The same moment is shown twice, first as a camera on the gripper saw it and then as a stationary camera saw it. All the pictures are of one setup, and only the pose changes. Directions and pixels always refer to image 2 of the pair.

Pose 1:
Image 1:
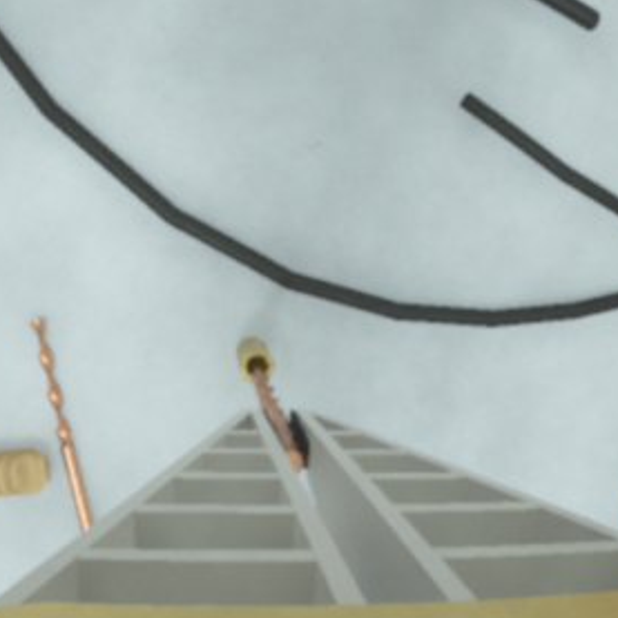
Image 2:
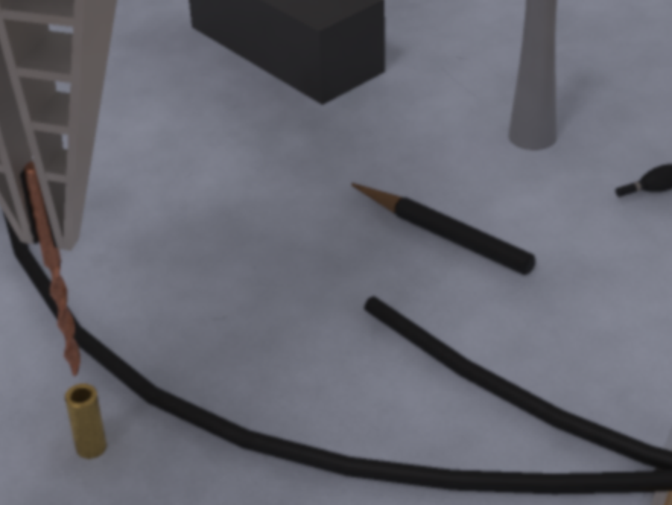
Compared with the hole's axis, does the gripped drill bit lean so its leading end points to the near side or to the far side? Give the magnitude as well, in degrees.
0 deg
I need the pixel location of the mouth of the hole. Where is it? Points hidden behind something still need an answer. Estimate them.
(80, 394)

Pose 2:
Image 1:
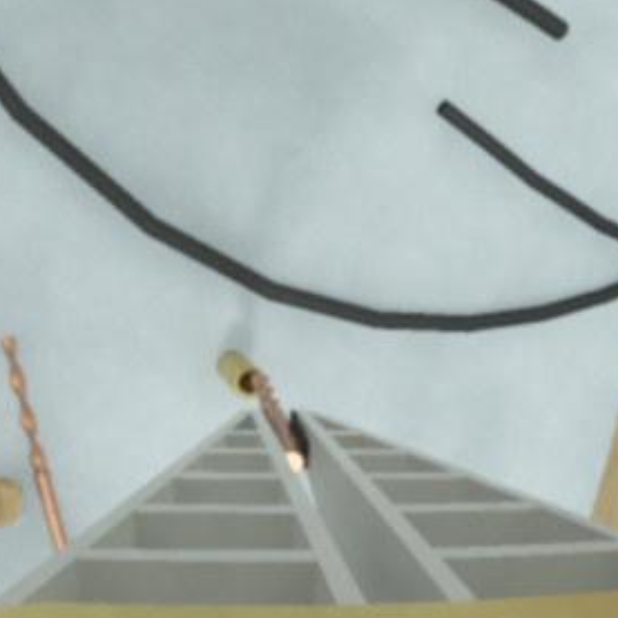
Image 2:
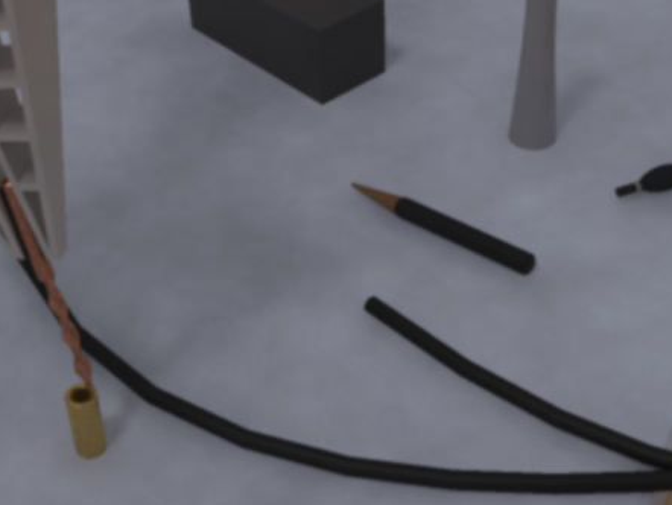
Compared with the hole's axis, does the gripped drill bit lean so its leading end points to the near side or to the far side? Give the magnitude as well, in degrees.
Near side, 6 deg
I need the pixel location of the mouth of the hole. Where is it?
(80, 394)

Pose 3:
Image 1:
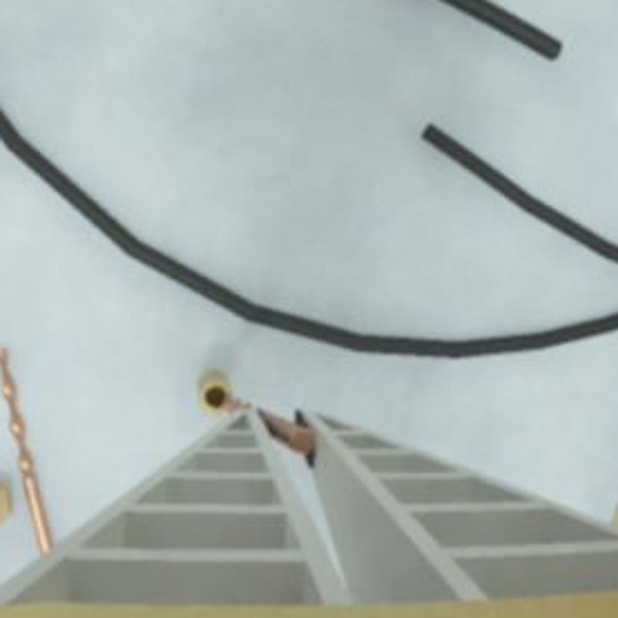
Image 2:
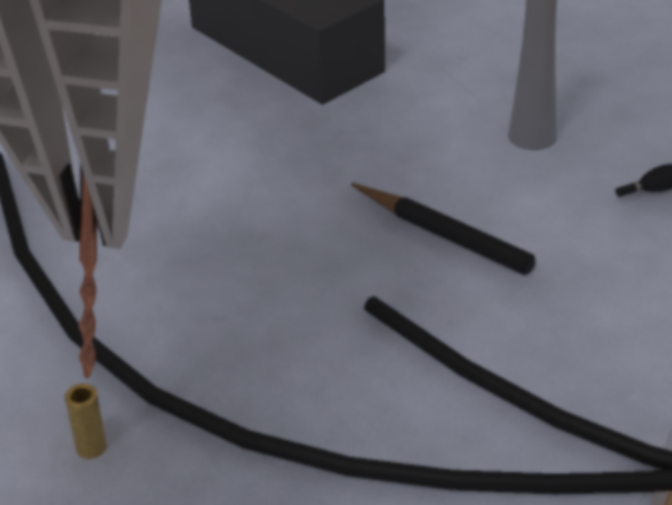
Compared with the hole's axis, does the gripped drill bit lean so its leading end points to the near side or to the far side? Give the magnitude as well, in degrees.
Near side, 1 deg
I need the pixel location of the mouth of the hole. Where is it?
(80, 394)

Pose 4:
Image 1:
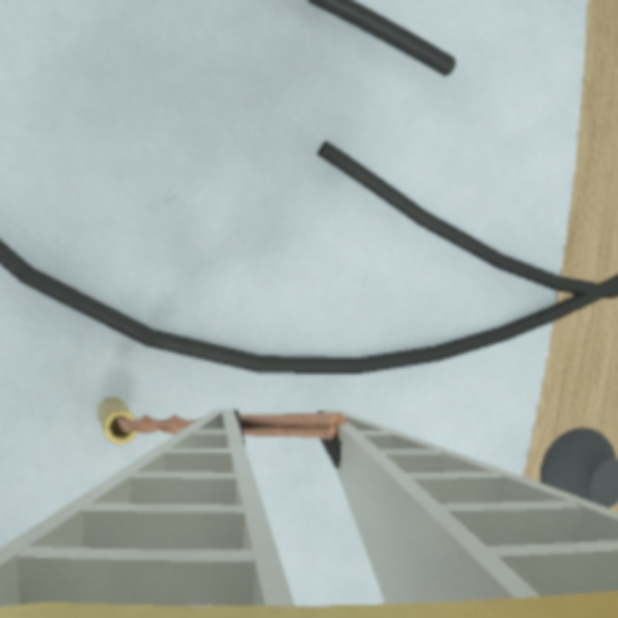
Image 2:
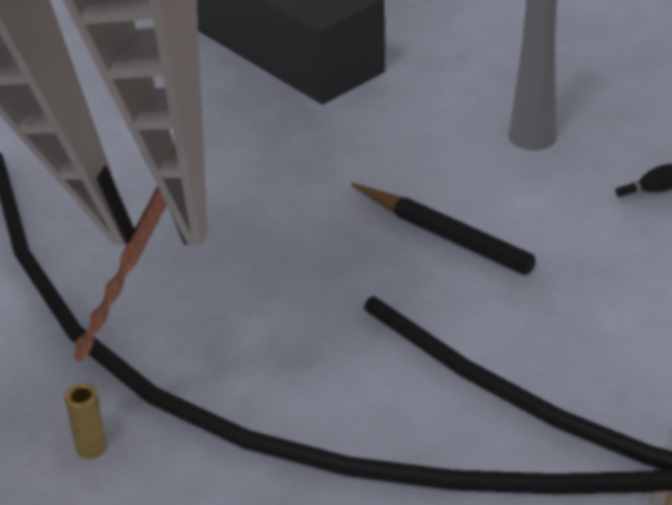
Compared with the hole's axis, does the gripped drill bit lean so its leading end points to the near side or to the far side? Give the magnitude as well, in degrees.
Far side, 8 deg
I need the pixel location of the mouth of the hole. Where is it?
(80, 394)

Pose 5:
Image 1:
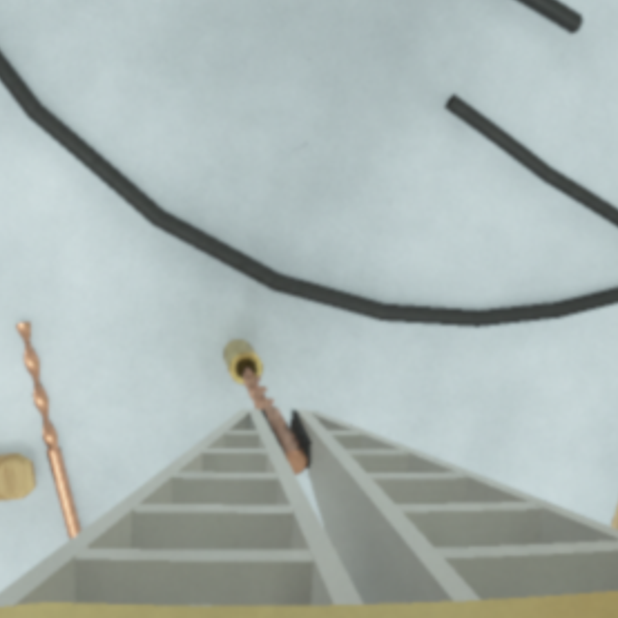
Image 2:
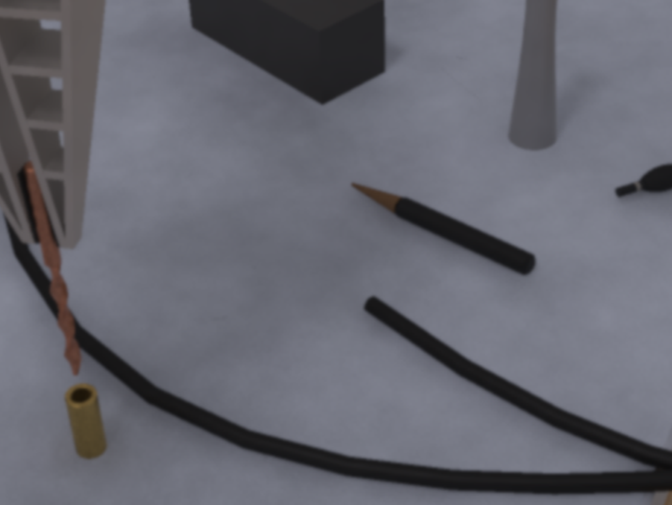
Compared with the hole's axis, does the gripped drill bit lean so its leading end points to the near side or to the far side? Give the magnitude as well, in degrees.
0 deg
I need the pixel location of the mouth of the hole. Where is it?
(80, 394)

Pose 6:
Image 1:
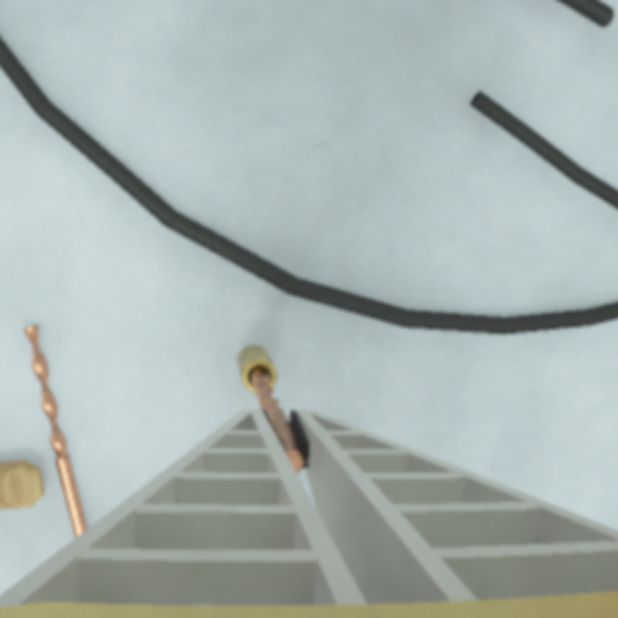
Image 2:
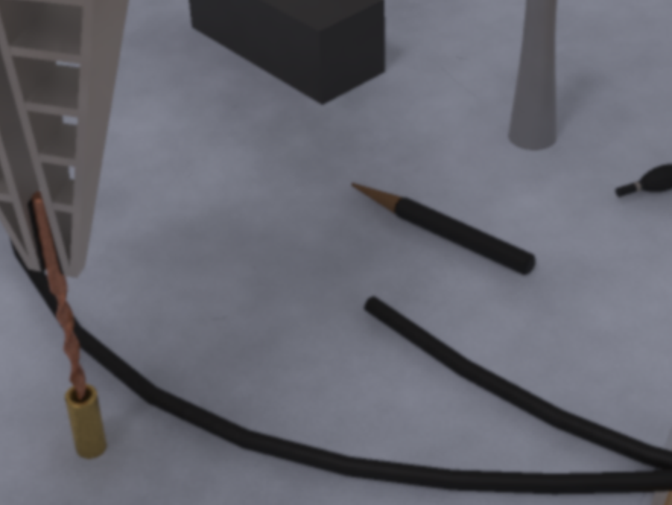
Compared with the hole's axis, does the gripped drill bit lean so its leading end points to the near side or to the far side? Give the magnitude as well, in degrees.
0 deg
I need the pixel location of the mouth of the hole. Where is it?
(80, 394)
